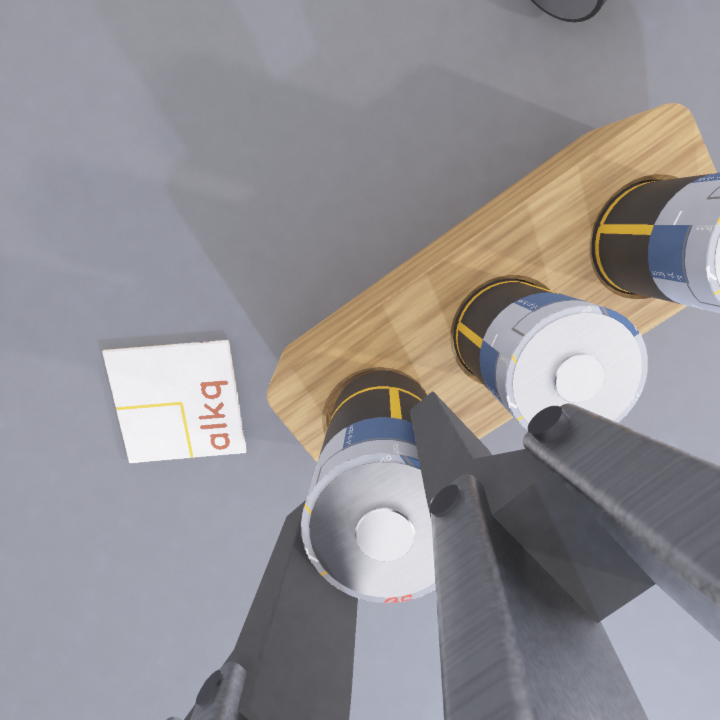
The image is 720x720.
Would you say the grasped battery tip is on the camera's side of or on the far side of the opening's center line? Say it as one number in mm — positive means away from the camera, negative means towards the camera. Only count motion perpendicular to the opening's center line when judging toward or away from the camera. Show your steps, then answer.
Tip at (383, 419), opening at (377, 420)
Gap along the axis ≈ 2.9 mm
Pushed straight in, it lands at (382, 416)
Its miss has a component of 2.8 px towards the camera
Scale that way ≈ 2.78 px/mm
Offset = 2.8 / 2.78 = 1.0 mm
Final answer: -1.0
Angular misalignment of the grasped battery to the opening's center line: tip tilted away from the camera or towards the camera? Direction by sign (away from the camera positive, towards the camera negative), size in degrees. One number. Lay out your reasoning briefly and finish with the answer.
Tip at (383, 419)
50 mm back along its center line: (384, 502)
If it were straight, that would be at (406, 513)
The difference has a component of 15.0 px towards the camera
At about 3.93 px/mm, that's 15.0 / 3.93 = 3.8 mm
Its rear end leans asin(3.8 / 50) = 4° that way, so its tip points away from the camera
Final answer: 4
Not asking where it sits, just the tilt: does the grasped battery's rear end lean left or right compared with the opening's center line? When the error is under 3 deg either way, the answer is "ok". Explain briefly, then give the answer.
Tip at (383, 419)
50 mm back along its center line: (384, 502)
If it were straight, that would be at (406, 513)
The difference has a component of 18.8 px left
At about 4.57 px/mm, that's 18.8 / 4.57 = 4.1 mm
Its rear end leans asin(4.1 / 50) = 5° that way, so its tip points right
Final answer: left
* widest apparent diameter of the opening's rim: 103 px
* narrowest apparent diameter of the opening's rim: 94 px
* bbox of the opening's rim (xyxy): [326, 370, 428, 466]
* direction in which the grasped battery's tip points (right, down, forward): [0.04, -0.23, 0.97]
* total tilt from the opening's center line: 6 deg
